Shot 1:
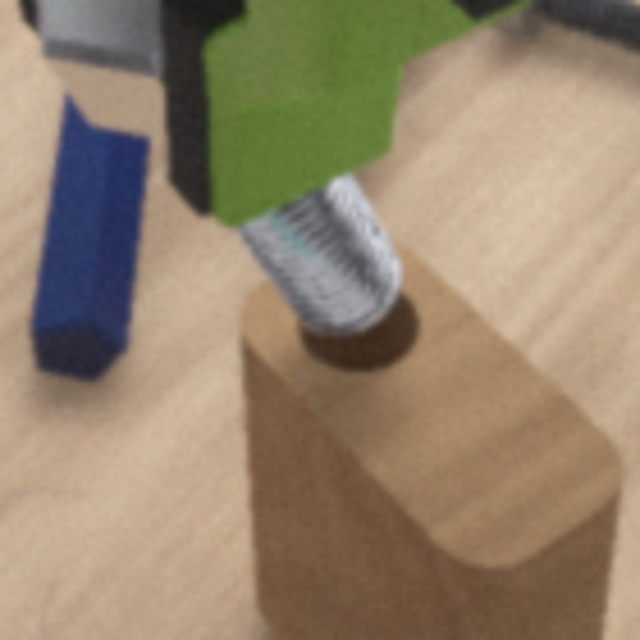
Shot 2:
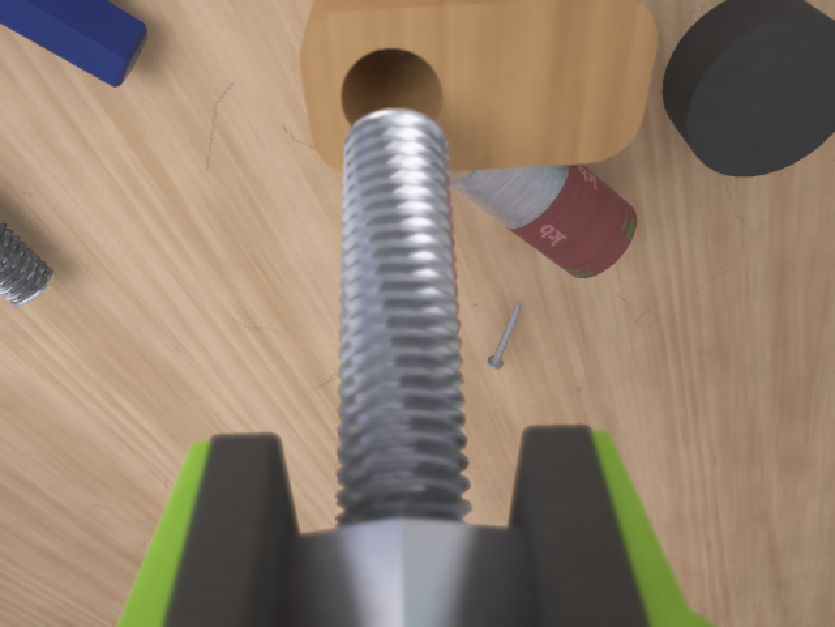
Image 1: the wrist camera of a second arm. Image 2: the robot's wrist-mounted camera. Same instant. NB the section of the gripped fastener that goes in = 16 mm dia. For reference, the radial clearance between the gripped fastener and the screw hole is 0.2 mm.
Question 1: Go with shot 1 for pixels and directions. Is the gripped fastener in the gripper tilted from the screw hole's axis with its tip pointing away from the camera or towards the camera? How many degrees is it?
12 degrees away
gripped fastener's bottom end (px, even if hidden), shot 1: (344, 283)
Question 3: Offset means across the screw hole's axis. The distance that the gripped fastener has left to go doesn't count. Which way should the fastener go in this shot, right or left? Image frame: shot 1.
It should go right.
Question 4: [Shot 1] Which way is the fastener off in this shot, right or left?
It's off to the left.
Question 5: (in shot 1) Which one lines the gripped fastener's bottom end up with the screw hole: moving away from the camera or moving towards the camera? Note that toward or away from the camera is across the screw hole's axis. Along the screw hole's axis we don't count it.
away
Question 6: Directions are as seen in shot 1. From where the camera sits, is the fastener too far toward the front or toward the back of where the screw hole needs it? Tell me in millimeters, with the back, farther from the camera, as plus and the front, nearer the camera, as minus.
-2 mm
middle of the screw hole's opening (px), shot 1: (358, 324)
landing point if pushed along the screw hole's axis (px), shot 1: (345, 334)
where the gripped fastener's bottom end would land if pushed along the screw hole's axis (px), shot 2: (394, 113)
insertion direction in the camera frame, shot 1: [0.03, 0.74, 0.68]
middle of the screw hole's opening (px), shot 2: (391, 99)
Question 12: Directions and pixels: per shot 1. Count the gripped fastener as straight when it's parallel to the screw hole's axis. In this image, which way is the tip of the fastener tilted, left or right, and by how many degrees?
Right, 17 degrees
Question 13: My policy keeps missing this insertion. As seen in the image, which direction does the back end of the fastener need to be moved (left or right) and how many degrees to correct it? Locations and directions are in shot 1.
Right, 17 degrees
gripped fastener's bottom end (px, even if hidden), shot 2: (395, 144)
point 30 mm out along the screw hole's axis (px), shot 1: (357, 170)
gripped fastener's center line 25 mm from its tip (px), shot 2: (398, 286)
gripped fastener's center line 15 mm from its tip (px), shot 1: (309, 228)
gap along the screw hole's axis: 10 mm
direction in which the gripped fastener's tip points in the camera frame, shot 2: [-0.03, -0.88, 0.47]
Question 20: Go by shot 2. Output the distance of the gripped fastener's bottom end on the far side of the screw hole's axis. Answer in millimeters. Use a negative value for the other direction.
2
